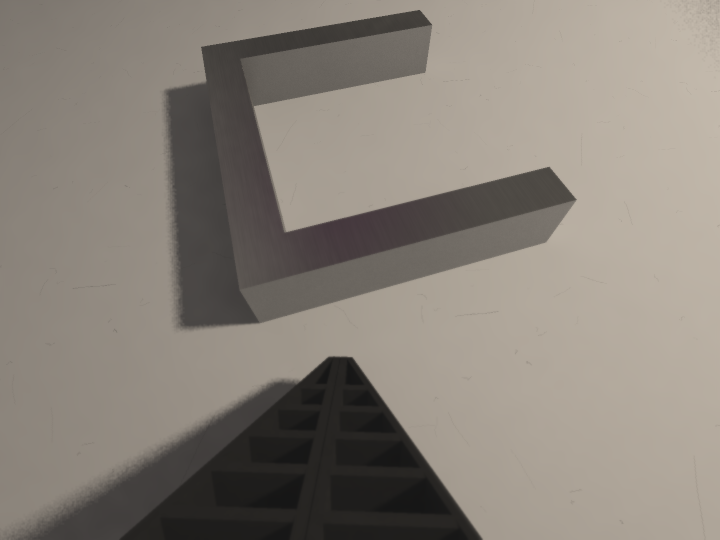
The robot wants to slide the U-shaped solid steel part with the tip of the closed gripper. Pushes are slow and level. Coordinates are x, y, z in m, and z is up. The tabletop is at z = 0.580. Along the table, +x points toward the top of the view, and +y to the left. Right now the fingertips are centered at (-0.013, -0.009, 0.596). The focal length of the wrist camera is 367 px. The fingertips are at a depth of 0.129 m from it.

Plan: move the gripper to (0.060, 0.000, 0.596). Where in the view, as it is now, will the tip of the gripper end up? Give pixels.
(327, 211)

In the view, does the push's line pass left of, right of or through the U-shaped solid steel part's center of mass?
Through it

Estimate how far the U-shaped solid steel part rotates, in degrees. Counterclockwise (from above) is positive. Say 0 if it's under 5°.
0

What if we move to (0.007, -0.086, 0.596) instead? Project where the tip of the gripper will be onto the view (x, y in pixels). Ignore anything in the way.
(548, 318)
